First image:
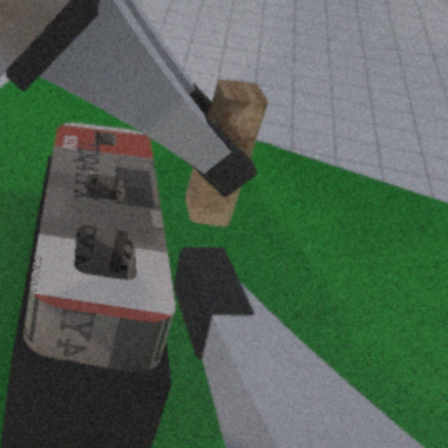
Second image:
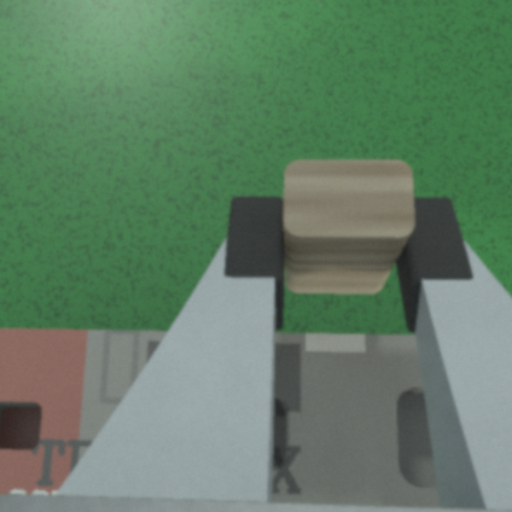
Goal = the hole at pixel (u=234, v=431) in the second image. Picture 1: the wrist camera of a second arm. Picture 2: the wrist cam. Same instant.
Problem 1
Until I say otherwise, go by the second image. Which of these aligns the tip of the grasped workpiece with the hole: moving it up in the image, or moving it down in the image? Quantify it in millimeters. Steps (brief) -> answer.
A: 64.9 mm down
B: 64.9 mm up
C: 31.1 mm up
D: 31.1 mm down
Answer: Tip at (333, 263), hole at (234, 431)
Gap along the axis ≈ 5.3 mm
Pushed straight in, it lands at (332, 269)
Its miss has a component of 160.5 px up in the image
Scale that way ≈ 5.16 px/mm
Offset = 160.5 / 5.16 = 31.1 mm
So: D
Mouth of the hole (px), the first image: (105, 185)
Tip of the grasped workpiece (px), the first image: (206, 210)
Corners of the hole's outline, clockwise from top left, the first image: (87, 171), (122, 176), (124, 201), (86, 195)
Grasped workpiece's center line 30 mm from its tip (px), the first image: (232, 123)
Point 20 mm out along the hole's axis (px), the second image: (226, 426)
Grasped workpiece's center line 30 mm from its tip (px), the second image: (343, 217)
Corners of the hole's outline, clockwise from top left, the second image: (183, 395), (286, 397), (286, 468), (180, 465)
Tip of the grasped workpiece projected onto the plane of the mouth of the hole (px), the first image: (202, 224)
